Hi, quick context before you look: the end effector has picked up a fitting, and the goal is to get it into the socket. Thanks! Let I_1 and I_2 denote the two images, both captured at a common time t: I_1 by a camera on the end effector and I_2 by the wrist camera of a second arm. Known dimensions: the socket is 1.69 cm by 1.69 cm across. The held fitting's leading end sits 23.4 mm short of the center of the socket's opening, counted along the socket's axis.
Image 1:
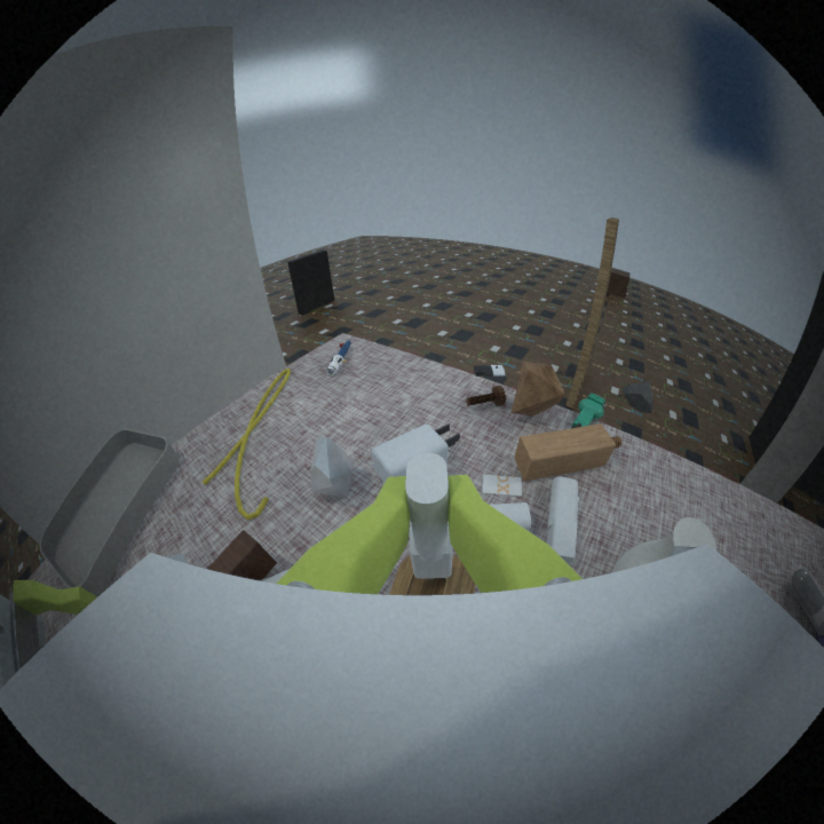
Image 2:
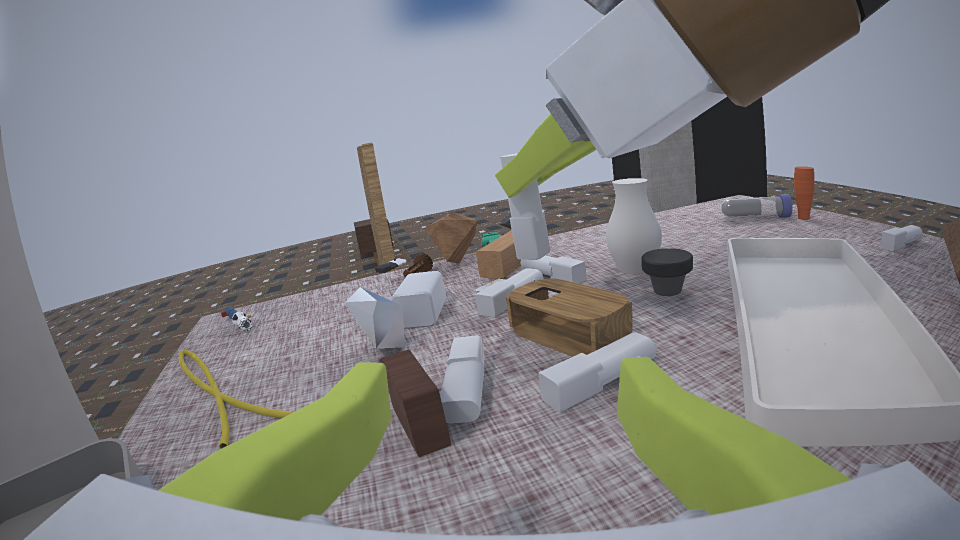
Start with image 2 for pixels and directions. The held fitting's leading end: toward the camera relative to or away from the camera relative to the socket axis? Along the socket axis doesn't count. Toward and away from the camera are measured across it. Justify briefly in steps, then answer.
Image 2: tip at (534, 255), socket at (543, 293)
Image 1: tip at (432, 562), socket at (426, 588)
Let g be the gap along the axis, d the offset away from image 2's camera, and s the offset to the right in image 2
s ≈ -3.0 mm
In image 2 it looks 23.8 mm out along the axis: 0.93 g + 0.36 d = 23.8
In image 1 it looks 3.1 mm across the axis (right is positive): 0.85 d + 0.52 s = 3.1
Solving: g = 23.5 mm, d = 5.5 mm
So: away
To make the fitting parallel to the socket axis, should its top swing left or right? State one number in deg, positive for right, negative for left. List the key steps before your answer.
Tip at (534, 255)
50 mm back along its center line: (519, 175)
If it were straight, that would be at (523, 174)
The difference has a component of 4.1 px left
At about 1.69 px/mm, that's 4.1 / 1.69 = 2.4 mm
Its top leans asin(2.4 / 50) = 3° that way, so its tip points right
So: 3
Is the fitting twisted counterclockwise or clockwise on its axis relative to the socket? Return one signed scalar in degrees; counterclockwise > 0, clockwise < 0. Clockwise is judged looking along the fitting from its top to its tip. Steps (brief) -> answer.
Across its tip, its midline runs from (523, 255) to (544, 255)
Matched to the socket, that would run from (525, 254) to (542, 256)
So it's rolled about 15° counterclockwise
So: 15
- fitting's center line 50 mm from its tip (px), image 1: (428, 500)
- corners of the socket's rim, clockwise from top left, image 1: (415, 570), (446, 577), (438, 607), (405, 599)
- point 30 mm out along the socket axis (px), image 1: (426, 568)
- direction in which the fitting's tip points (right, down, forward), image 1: [0.08, 0.78, 0.62]
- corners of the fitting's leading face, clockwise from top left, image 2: (516, 259), (529, 251), (551, 251), (538, 260)
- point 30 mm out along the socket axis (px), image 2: (537, 246)
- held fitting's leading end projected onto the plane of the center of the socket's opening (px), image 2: (538, 290)
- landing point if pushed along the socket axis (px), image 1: (432, 578)
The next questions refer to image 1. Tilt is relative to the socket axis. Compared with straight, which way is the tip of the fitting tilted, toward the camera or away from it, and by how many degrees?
Toward the camera, 2°
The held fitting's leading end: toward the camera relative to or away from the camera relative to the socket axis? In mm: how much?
away, 5.5 mm
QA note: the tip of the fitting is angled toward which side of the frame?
Right
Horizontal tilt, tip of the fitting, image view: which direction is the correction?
Left
